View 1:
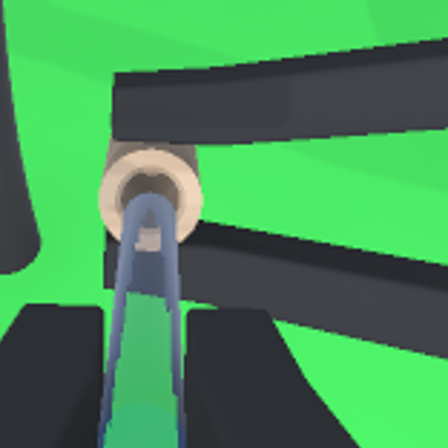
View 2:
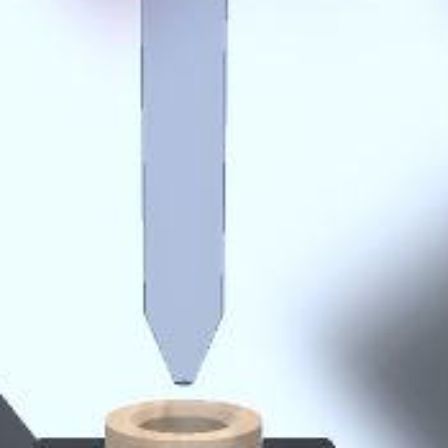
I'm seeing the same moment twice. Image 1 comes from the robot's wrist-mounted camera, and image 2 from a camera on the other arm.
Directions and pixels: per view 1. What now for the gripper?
It's lined up and straight, so slide it straight in.
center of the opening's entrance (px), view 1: (150, 200)
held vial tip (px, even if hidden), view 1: (150, 207)
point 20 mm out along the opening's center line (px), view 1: (149, 234)
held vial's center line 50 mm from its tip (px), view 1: (146, 311)
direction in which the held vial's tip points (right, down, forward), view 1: [0.00, -0.35, 0.94]
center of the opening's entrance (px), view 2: (183, 418)
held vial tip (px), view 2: (183, 383)
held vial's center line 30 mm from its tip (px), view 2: (183, 76)
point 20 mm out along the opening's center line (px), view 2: (183, 224)
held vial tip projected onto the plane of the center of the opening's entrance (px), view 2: (183, 418)
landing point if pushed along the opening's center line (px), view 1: (150, 200)
